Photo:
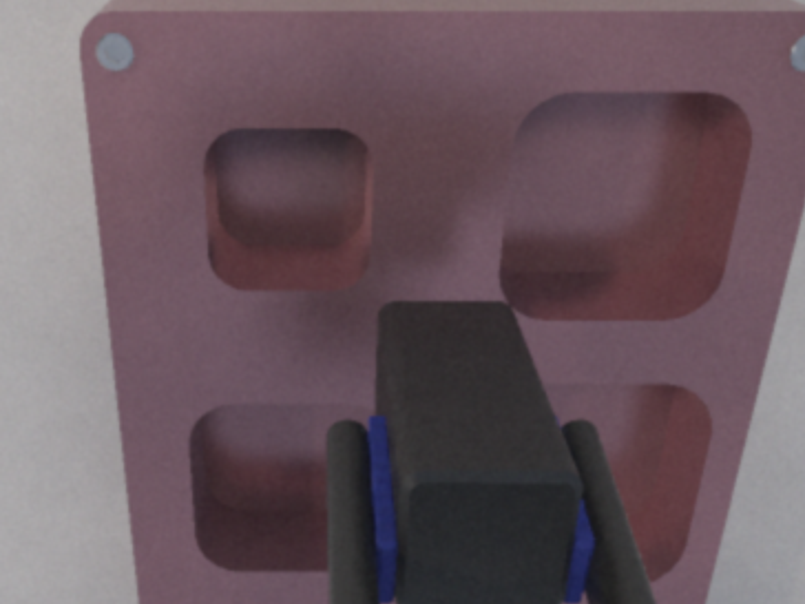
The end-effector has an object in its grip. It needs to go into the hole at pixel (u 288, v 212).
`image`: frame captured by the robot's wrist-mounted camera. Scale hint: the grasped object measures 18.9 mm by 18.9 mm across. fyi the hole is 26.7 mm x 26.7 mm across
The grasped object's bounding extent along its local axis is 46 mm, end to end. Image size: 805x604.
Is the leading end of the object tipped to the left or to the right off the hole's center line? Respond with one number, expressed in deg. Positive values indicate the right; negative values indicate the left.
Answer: 0

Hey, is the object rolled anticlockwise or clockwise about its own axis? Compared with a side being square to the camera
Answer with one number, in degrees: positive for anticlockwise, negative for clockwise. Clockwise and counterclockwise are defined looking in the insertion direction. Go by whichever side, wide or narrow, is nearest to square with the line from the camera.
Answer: -15

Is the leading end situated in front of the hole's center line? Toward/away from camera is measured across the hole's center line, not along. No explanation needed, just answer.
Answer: no

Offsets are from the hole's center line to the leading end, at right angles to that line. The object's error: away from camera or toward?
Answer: Away from the camera.

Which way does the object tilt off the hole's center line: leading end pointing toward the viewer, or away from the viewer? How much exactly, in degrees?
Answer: 0°

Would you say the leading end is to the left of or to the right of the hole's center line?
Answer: right

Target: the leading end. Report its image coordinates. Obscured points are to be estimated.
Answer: (442, 360)

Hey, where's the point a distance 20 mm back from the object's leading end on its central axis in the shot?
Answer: (458, 429)

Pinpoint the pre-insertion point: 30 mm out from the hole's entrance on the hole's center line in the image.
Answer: (285, 283)

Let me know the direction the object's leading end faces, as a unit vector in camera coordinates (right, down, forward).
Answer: [0.00, -0.53, 0.85]

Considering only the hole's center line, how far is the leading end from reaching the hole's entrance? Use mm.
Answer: 30.5 mm

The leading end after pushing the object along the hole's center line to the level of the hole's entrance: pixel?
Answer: (423, 279)

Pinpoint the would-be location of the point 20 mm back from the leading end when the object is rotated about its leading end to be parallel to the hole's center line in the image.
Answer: (458, 429)
